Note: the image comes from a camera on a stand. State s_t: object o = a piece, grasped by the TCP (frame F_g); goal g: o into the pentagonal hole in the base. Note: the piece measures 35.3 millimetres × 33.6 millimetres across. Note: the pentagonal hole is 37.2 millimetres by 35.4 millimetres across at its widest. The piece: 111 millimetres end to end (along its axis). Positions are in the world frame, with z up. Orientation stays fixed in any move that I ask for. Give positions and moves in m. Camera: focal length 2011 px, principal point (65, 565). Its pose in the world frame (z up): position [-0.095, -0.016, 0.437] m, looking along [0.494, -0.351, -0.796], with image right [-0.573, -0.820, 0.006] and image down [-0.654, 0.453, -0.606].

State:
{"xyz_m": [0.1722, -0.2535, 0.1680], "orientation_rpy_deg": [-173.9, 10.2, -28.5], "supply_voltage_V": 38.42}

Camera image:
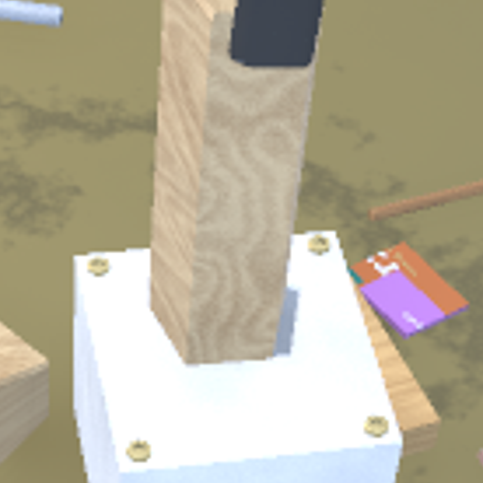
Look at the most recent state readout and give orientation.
[-173.9, 10.2, -28.5]
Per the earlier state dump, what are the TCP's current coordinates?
[0.1722, -0.2535, 0.1680]
